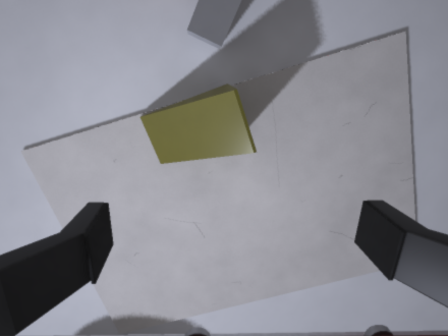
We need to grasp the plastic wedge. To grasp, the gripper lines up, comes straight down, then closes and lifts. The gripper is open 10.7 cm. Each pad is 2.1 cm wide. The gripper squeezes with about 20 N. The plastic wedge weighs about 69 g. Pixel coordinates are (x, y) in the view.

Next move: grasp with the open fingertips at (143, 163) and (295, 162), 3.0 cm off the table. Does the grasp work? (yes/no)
no
